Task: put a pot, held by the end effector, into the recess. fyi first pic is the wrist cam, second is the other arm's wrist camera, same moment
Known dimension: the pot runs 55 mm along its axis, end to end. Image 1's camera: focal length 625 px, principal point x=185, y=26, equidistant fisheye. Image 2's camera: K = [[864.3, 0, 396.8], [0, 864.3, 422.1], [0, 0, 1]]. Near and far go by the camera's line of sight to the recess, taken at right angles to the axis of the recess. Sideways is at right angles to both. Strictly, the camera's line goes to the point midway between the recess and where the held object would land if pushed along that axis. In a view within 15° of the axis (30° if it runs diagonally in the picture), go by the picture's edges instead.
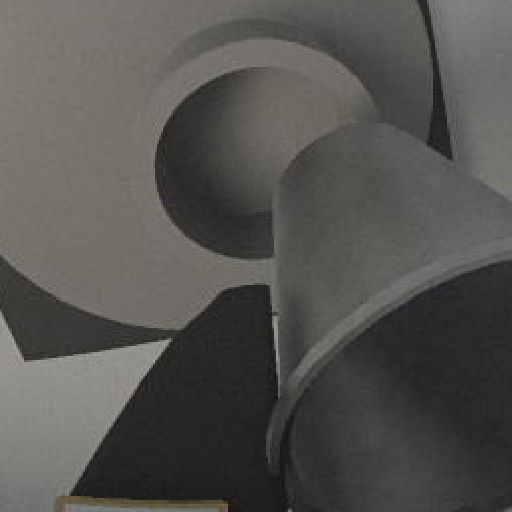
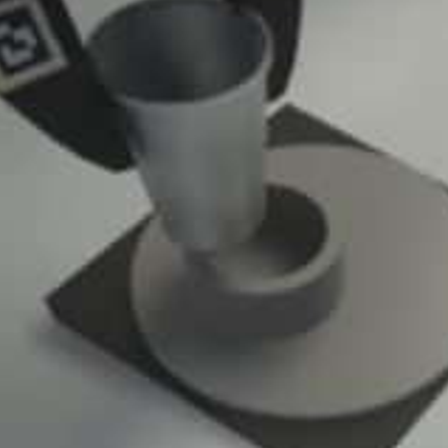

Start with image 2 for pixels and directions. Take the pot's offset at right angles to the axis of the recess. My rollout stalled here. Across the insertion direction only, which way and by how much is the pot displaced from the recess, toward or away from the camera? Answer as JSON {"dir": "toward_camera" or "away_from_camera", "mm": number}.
{"dir": "toward_camera", "mm": 7.1}
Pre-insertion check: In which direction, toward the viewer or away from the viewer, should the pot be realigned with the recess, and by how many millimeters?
Away from the viewer, 7.1 mm
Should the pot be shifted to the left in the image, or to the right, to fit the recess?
It should be shifted to the right.
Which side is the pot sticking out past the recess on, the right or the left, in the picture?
left
